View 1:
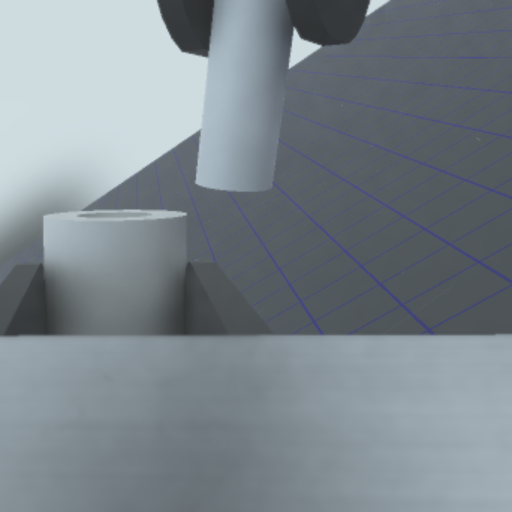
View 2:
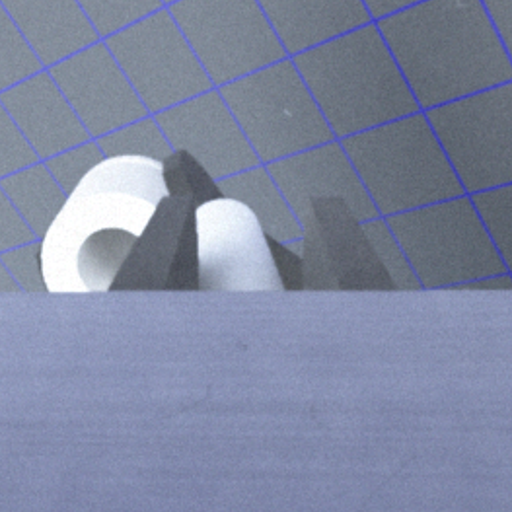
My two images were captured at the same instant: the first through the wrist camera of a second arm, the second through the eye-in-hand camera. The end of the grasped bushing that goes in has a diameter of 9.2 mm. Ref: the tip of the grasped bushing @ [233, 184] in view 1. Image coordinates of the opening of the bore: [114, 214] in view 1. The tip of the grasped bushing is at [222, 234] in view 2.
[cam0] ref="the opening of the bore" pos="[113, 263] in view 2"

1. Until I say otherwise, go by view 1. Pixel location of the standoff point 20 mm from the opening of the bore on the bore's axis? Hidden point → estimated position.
[114, 50]
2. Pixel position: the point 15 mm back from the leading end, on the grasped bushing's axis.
[249, 53]
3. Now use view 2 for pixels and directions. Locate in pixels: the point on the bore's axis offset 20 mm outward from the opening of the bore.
[91, 319]
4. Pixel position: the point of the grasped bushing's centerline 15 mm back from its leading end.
[236, 282]
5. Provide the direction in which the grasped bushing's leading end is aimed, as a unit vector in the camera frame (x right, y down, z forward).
[-0.04, -0.40, 0.92]
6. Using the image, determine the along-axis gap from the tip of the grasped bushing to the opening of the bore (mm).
3.6 mm
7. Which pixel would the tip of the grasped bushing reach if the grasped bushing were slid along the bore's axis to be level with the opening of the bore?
[223, 226]
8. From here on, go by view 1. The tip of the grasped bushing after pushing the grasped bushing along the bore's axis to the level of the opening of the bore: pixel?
[232, 214]
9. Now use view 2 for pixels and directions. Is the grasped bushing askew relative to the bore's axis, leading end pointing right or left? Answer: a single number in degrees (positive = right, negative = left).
-8.2
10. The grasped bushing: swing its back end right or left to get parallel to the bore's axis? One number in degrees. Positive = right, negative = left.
-8.2
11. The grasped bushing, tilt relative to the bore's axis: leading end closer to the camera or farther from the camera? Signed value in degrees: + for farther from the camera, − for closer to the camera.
-2.4
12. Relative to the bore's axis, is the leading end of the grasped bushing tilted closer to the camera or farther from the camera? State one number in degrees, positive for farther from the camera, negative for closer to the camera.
-2.4
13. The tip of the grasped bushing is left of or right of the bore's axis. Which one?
Right
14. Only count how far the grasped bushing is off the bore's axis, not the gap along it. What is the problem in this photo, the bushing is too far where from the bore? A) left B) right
B
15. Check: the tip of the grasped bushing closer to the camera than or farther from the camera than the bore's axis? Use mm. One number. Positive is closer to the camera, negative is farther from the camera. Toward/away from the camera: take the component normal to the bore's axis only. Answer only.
+8.4
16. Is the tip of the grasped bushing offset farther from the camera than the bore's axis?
No
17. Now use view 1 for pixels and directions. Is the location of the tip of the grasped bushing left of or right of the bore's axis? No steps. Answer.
Right
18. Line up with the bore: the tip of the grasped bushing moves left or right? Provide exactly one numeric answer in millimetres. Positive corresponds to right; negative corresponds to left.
-14.7
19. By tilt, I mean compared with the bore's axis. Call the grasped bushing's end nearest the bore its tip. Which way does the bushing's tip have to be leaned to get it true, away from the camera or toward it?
Toward
